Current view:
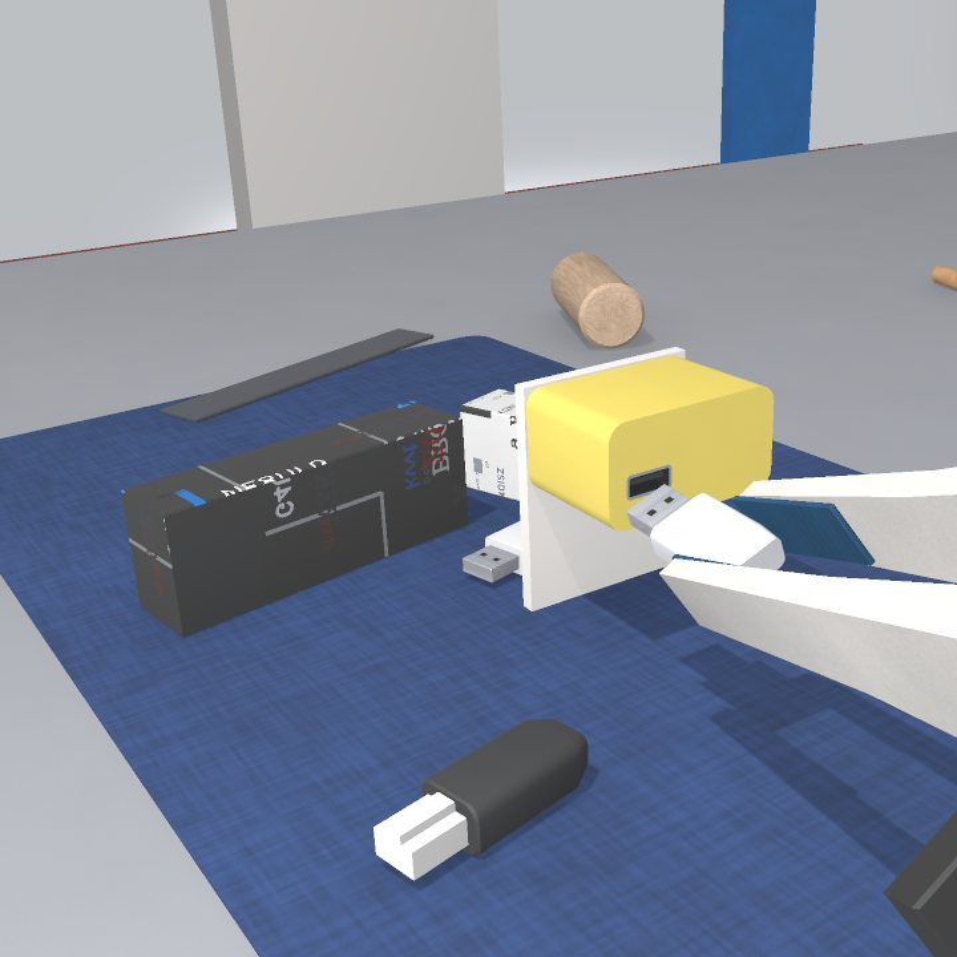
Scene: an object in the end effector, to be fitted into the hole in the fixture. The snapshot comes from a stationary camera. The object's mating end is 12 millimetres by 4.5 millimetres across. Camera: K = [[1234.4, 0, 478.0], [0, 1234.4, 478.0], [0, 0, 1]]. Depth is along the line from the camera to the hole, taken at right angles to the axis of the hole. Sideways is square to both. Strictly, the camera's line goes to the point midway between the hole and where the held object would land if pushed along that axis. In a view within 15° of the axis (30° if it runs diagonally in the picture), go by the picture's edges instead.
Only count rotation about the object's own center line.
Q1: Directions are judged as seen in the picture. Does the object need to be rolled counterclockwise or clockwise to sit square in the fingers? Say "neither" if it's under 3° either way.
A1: counterclockwise
